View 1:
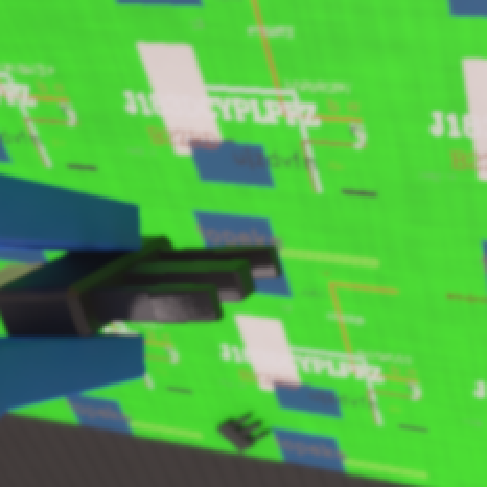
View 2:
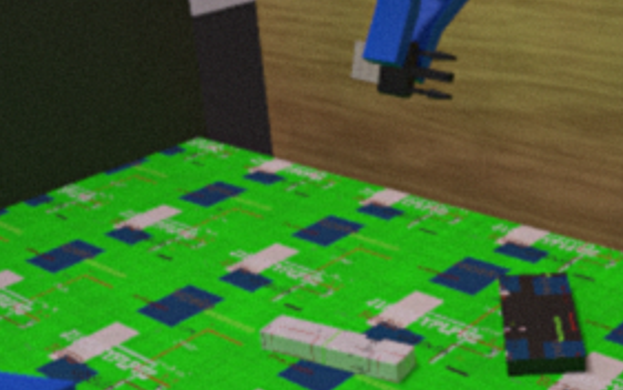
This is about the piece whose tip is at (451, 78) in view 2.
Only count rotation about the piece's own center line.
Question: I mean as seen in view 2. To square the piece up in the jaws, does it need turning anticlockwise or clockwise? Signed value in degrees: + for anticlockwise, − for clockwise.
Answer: -22
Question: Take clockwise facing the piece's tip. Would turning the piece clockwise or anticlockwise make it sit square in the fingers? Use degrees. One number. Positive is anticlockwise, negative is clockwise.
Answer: -22
